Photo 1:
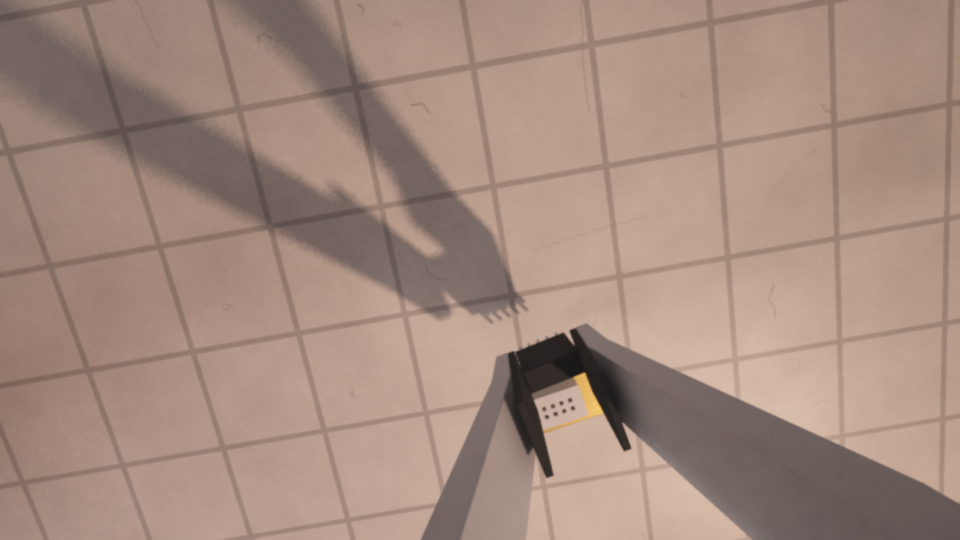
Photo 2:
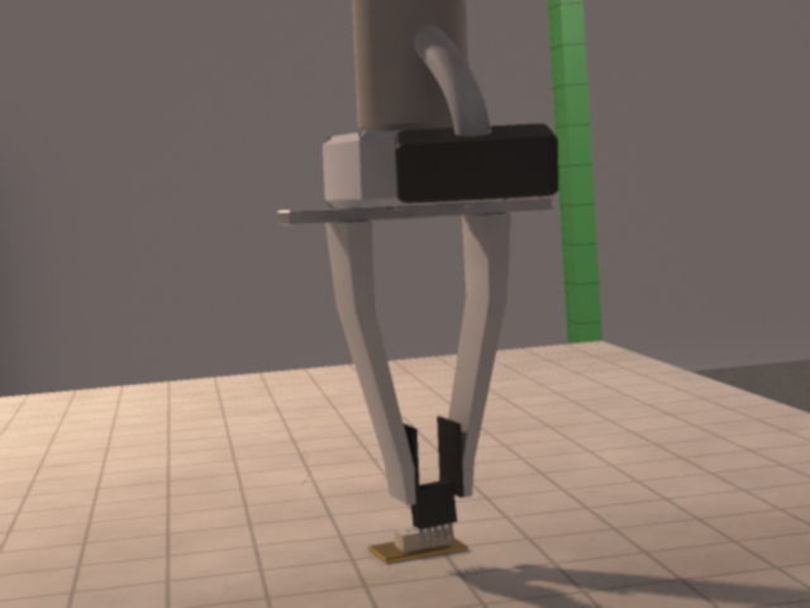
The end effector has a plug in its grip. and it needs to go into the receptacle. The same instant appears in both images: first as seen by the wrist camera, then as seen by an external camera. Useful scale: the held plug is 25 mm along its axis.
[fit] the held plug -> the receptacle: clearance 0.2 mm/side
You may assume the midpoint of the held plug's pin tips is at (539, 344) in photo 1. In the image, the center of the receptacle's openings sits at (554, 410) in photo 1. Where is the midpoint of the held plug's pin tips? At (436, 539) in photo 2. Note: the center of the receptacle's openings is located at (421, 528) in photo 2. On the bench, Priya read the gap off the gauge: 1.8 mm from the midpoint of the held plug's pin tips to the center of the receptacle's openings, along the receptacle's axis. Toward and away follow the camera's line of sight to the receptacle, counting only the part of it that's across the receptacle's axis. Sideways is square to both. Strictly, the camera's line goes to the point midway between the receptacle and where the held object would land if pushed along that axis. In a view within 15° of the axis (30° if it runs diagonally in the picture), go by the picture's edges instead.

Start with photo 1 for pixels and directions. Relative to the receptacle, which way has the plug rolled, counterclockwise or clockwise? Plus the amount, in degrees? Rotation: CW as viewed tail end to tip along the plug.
2 deg counterclockwise
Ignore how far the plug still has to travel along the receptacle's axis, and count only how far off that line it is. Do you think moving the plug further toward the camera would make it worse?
Yes
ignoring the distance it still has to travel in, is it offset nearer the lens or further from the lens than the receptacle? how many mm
nearer the lens, 27.6 mm
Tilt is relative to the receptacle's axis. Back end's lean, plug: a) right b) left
a
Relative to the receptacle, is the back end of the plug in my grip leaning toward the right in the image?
Yes
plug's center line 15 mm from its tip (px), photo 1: (547, 360)
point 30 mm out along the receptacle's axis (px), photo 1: (571, 457)
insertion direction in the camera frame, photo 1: [-0.02, -0.18, 0.98]
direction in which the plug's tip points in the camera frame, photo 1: [-0.06, -0.17, 0.98]
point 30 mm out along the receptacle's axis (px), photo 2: (417, 465)
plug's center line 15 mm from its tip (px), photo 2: (433, 506)
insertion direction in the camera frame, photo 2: [0.07, 0.99, 0.09]
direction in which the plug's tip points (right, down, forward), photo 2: [0.11, 0.99, 0.10]
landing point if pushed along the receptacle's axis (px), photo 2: (437, 543)
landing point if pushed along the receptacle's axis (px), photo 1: (538, 343)
